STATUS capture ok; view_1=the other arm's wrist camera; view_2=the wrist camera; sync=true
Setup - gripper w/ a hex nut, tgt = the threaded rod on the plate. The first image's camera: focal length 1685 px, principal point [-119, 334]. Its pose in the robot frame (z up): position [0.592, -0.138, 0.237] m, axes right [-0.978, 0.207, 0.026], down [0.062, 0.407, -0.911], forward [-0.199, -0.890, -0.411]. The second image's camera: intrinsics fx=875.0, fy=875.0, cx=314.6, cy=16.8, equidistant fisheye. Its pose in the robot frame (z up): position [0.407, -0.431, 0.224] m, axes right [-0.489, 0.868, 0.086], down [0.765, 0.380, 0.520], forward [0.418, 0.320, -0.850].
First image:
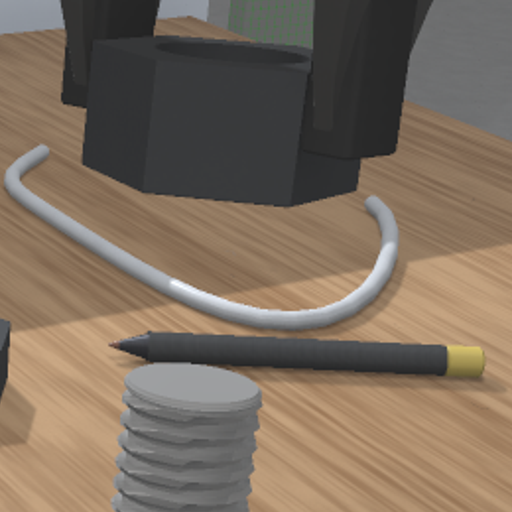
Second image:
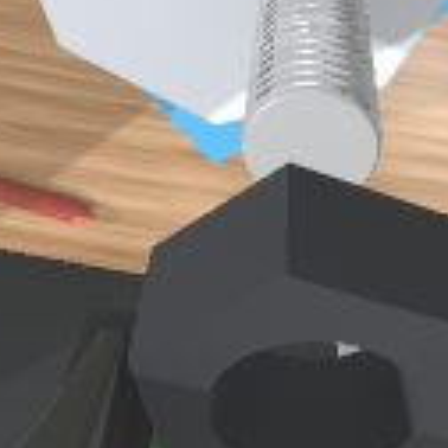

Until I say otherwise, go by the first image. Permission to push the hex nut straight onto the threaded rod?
Yes. It's lined up and straight, so slide it straight on.
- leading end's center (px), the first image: [216, 178]
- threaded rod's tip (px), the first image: [193, 382]
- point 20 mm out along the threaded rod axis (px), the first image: [206, 267]
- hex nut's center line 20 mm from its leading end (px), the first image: [231, 55]
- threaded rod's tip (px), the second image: [311, 150]
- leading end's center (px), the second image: [312, 296]
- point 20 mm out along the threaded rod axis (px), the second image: [311, 226]
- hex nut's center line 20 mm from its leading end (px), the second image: [313, 411]
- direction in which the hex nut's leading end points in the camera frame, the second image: [-0.01, -0.42, 0.91]
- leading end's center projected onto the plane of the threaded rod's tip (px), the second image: [313, 151]
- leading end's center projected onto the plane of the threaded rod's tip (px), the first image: [194, 382]
